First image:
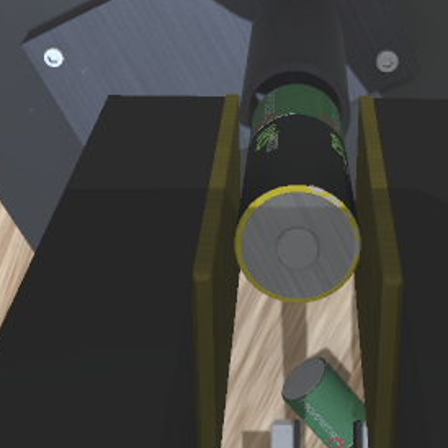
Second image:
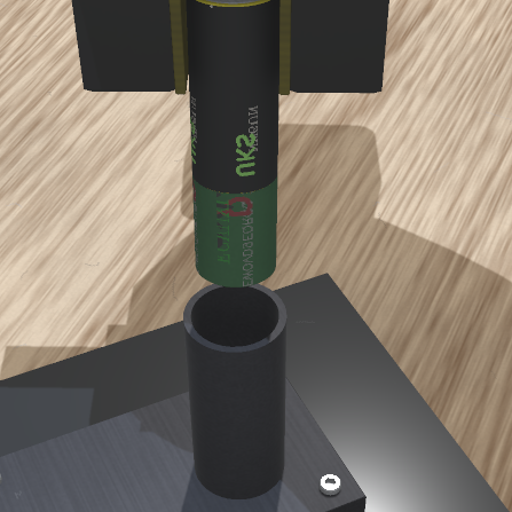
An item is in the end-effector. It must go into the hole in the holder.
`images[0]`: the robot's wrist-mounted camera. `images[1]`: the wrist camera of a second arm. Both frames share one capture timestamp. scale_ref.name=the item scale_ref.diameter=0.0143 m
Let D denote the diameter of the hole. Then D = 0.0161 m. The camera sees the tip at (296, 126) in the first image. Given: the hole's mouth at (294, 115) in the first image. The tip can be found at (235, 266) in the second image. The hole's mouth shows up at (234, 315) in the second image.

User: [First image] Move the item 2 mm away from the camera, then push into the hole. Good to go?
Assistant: No. Tilt the item's rear end 8° away from the camera, pivoting on its tip. Then make that move, and guide it straight in.
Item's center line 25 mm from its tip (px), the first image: (296, 176)
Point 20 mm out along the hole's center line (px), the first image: (293, 167)
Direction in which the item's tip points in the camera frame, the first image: [0.05, -0.26, 0.96]
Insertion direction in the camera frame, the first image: [0.06, -0.40, 0.92]
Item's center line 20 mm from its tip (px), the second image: (234, 165)
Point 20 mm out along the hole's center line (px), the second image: (232, 230)
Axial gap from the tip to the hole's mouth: 10 mm
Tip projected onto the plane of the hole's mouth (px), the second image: (237, 306)
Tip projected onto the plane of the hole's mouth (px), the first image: (296, 103)
